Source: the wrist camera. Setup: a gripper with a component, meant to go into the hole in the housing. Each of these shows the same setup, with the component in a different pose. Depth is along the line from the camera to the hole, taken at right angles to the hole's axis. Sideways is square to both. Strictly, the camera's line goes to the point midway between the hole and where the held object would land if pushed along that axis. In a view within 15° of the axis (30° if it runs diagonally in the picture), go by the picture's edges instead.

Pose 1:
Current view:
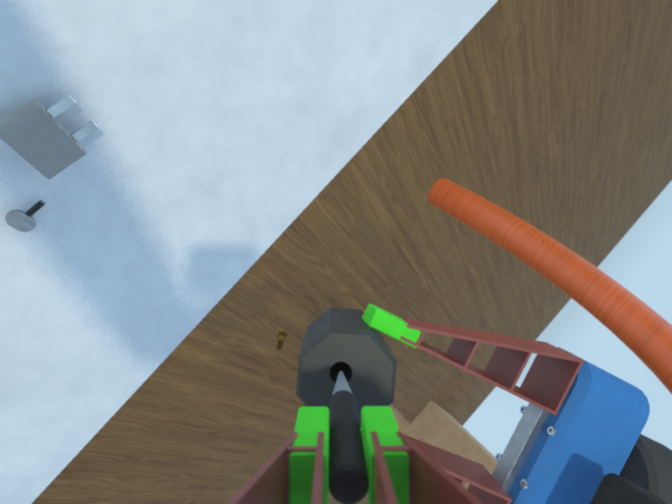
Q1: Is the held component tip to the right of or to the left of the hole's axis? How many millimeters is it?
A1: 0 mm

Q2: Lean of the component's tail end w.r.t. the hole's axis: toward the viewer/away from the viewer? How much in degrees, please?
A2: 0.0°

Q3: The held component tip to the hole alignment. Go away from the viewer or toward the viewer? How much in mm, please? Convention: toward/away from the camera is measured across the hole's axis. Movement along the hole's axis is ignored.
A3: 0 mm

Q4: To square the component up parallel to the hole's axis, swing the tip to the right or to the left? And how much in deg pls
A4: 0.0°

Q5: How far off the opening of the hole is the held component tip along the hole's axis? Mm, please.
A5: 0 mm

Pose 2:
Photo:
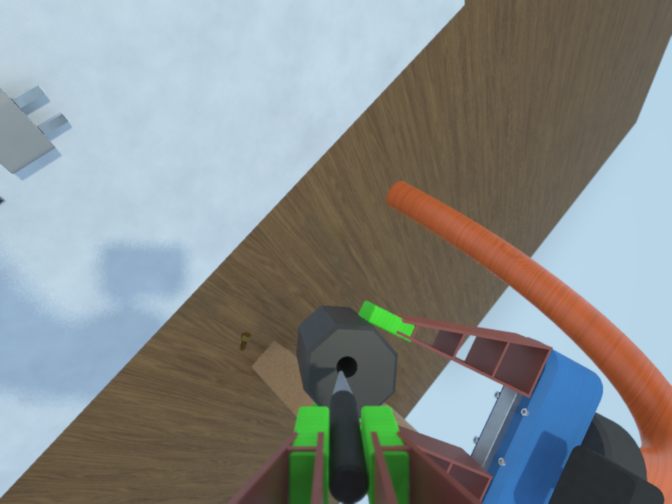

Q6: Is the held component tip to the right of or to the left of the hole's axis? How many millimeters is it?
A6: left, 4 mm

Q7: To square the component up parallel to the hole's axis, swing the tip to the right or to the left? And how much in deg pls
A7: left, 7.1°

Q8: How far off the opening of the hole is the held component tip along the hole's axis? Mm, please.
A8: 9 mm

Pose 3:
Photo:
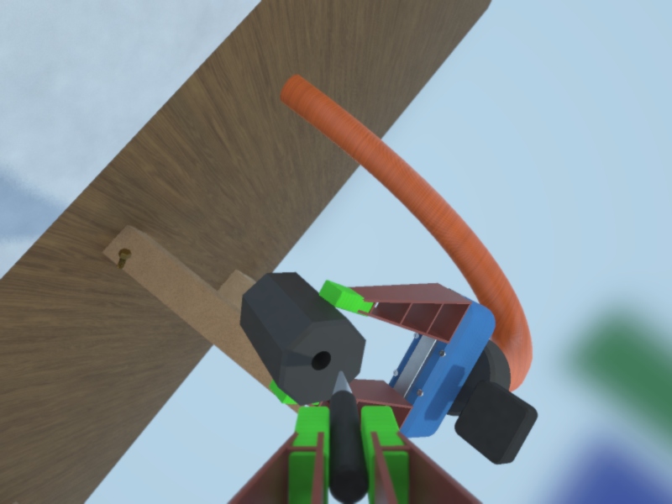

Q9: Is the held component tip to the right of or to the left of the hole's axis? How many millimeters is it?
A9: right, 3 mm

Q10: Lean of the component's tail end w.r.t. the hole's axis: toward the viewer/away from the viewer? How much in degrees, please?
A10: toward, 32.0°

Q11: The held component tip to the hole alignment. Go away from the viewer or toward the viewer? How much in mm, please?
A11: toward, 3 mm

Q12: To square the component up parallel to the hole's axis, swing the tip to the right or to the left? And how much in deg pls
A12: left, 10.9°

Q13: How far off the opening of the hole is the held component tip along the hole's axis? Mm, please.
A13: 12 mm
